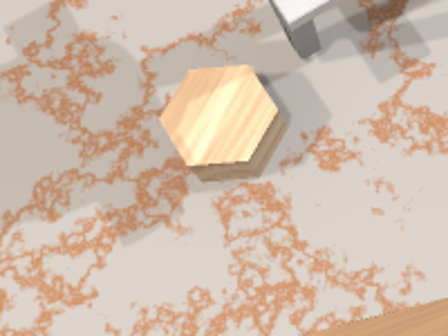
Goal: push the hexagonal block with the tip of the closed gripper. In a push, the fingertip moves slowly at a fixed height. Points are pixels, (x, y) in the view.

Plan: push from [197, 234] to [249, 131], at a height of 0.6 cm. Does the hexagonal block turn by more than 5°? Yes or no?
Yes
